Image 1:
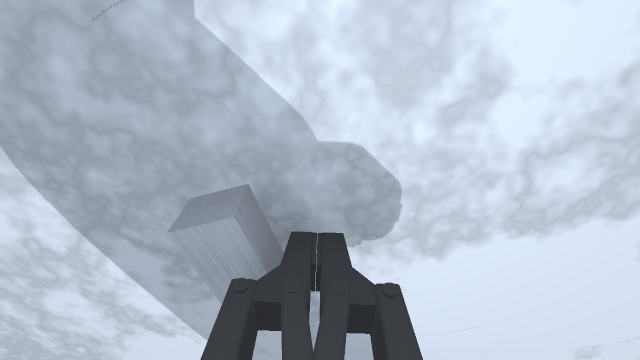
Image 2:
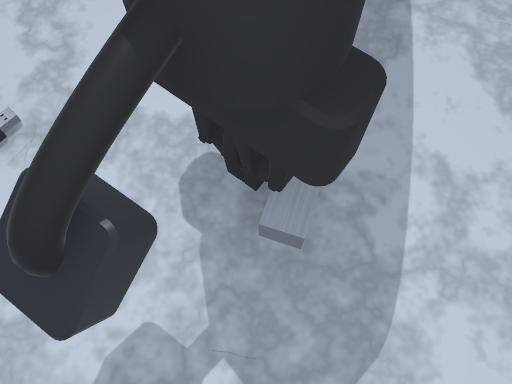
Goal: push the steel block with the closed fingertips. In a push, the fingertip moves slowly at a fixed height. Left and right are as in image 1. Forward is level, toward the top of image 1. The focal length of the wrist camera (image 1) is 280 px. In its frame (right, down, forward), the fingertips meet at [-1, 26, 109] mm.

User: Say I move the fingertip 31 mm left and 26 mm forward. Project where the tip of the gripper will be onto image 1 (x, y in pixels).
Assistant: [226, 191]

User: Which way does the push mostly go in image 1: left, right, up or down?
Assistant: left

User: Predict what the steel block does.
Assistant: It slides, and turns counterclockwise by about 25° (seen from above).
